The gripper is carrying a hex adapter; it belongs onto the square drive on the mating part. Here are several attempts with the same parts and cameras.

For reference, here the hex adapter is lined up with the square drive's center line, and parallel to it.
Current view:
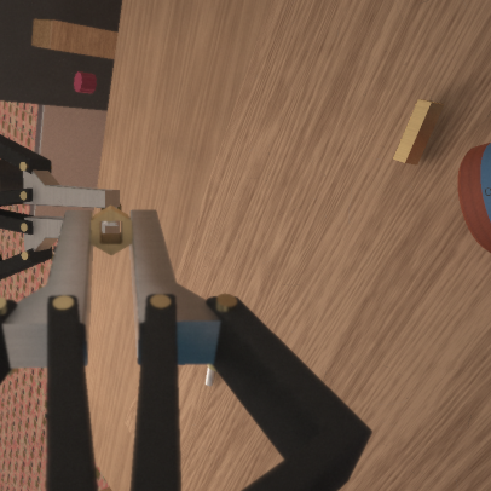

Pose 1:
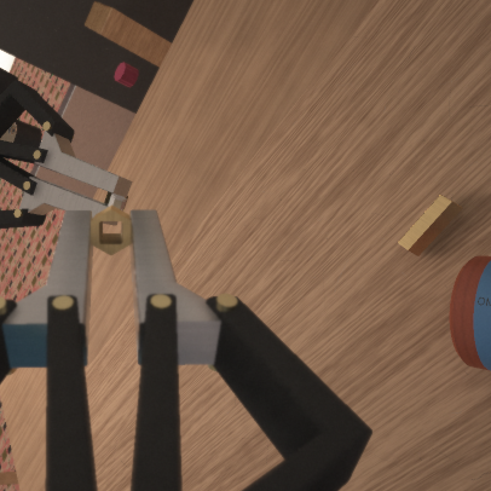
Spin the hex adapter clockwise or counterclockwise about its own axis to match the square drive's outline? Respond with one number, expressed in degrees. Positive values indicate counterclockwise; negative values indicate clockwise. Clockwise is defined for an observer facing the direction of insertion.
-19
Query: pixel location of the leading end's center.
[112, 223]
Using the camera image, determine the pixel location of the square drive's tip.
[117, 203]
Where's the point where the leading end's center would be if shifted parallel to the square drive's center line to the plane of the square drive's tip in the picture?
[112, 219]

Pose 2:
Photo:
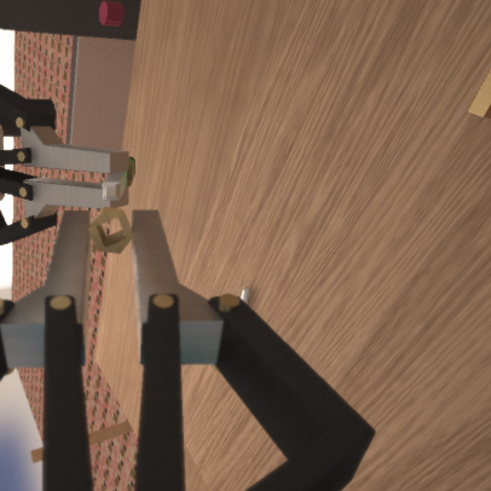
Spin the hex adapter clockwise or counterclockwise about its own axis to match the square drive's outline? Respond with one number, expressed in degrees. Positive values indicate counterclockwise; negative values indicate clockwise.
-22
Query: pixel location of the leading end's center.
[111, 224]
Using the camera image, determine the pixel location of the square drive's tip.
[111, 191]
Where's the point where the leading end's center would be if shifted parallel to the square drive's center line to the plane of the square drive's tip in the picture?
[111, 223]

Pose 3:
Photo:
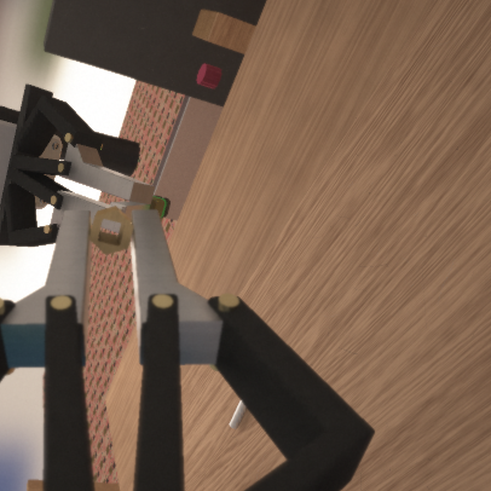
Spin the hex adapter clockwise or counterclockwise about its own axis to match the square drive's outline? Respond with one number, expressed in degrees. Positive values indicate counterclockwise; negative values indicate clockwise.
0
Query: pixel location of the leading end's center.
[111, 224]
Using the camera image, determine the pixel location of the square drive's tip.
[116, 212]
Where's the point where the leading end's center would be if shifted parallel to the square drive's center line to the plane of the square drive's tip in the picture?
[116, 222]

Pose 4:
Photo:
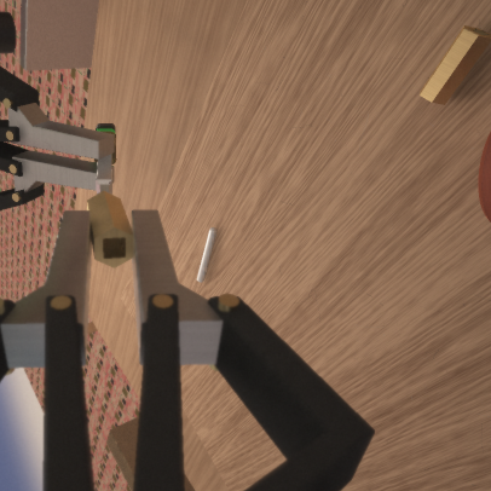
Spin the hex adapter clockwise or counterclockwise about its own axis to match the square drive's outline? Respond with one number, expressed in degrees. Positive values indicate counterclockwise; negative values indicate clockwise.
0
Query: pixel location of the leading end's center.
[103, 208]
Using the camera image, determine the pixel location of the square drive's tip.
[104, 188]
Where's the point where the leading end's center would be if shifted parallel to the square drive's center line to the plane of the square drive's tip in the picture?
[104, 188]
